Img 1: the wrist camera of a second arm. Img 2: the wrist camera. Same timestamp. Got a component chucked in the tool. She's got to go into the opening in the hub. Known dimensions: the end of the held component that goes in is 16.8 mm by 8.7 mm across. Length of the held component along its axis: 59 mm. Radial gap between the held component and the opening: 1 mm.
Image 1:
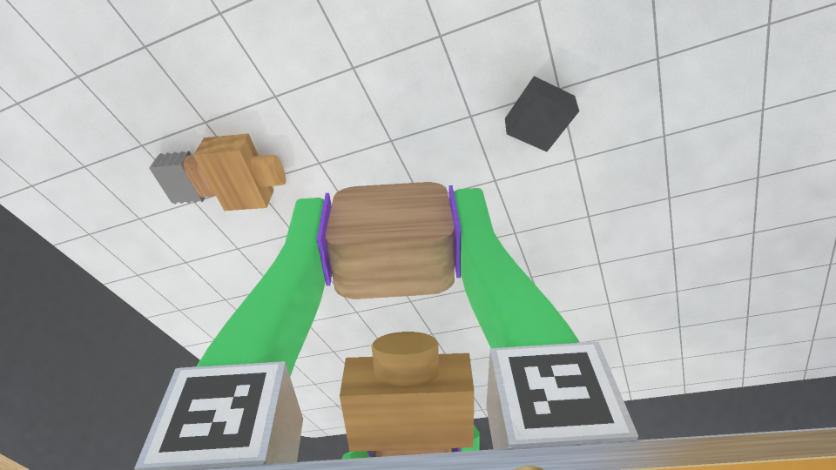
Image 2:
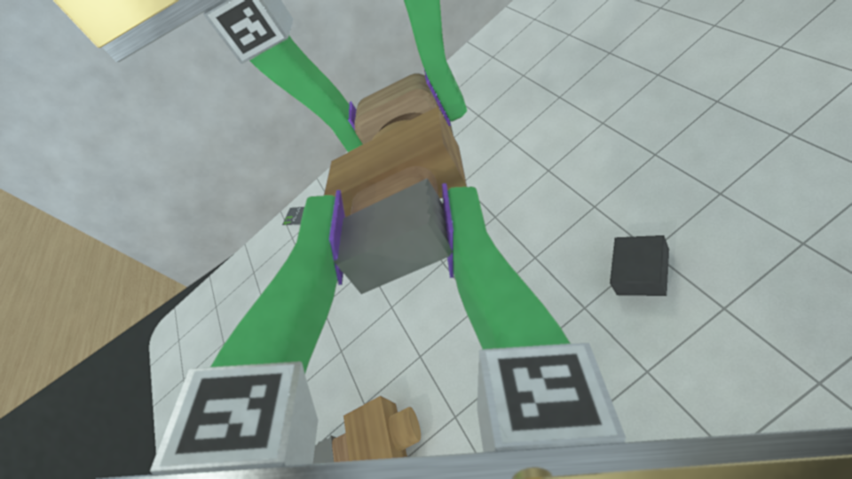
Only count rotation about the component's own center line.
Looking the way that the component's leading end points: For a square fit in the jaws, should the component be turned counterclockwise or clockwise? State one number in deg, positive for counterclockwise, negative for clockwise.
-25

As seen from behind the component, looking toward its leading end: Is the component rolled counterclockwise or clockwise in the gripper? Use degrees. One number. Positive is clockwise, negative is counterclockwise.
-25

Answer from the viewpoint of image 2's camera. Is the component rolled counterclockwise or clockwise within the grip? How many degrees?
counterclockwise, 25 degrees

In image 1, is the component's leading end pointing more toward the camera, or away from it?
toward

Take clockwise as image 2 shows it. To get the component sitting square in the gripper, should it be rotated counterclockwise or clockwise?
clockwise
